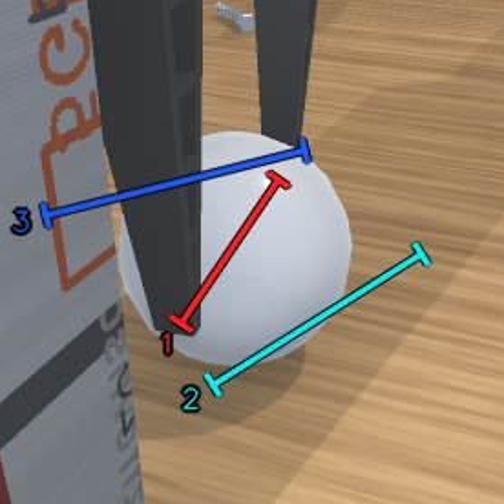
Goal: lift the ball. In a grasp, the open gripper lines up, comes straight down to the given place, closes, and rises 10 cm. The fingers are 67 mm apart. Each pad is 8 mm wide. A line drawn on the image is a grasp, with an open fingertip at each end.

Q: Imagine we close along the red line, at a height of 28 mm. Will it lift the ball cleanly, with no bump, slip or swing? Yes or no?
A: Yes
